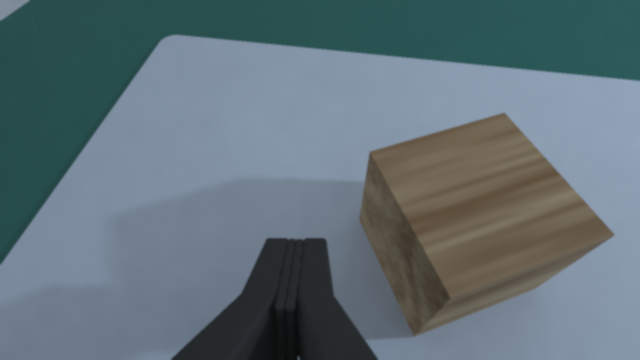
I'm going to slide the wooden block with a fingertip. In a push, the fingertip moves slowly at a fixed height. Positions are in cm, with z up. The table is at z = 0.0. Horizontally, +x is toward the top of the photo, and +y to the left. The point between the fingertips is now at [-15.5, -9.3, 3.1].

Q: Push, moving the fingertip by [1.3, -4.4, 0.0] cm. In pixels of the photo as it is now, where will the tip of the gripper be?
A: [424, 230]

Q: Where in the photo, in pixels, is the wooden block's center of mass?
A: [458, 225]

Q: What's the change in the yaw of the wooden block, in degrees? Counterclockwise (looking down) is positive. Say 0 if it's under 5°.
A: 0

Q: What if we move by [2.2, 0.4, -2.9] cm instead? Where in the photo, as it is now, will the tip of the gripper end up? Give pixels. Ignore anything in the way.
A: [294, 241]

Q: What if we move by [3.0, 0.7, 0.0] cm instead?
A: [282, 190]

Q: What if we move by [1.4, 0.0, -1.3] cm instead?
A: [300, 242]

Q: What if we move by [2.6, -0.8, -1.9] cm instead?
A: [321, 223]

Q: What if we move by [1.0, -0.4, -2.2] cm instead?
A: [310, 262]
